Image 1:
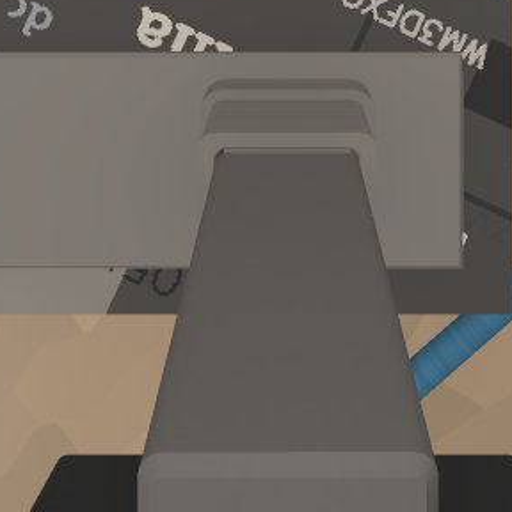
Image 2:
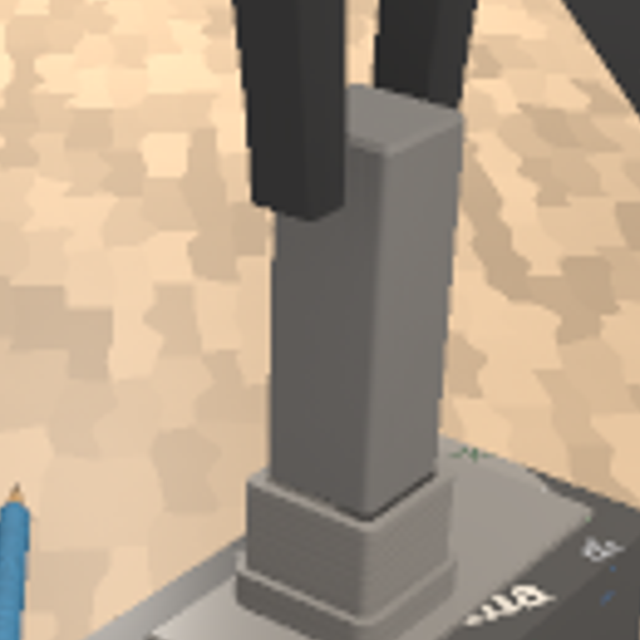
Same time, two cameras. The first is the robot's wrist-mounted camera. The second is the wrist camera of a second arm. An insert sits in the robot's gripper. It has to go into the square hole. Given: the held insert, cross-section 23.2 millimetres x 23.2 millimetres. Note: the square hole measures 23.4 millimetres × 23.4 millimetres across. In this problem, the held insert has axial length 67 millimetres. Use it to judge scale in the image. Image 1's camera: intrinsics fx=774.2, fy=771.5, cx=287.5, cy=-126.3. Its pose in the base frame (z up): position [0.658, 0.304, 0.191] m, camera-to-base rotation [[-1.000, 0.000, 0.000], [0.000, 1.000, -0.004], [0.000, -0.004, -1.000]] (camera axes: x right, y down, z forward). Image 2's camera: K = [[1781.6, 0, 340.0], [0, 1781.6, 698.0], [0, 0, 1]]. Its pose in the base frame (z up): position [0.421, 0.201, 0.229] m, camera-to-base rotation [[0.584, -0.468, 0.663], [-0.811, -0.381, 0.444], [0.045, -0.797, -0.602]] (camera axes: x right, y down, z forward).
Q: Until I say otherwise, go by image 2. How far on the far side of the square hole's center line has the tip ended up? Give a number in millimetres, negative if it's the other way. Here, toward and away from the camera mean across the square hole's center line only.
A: 0.1
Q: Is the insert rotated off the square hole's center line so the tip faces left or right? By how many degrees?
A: right, 0.1 deg
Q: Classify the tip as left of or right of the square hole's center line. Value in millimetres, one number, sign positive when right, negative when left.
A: 0.0
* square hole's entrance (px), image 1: [287, 221]
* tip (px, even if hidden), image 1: [287, 222]
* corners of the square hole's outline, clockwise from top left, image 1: [215, 149], [359, 149], [359, 293], [215, 293]
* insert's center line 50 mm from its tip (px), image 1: [287, 451]
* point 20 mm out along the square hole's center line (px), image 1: [287, 286]
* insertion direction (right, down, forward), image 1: [0.00, 0.00, 1.00]
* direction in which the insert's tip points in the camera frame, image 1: [0.00, 0.00, 1.00]
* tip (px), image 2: [352, 475]
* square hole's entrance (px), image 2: [352, 476]
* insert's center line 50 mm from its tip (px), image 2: [366, 212]
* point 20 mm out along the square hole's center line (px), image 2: [357, 377]
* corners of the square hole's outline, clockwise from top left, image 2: [262, 479], [337, 432], [440, 472], [367, 523]
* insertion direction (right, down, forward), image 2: [-0.04, 0.80, 0.60]
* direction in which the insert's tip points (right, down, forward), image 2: [-0.04, 0.80, 0.60]
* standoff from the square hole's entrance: 0.2 mm
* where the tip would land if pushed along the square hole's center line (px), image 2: [351, 475]
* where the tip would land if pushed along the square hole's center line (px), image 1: [287, 221]
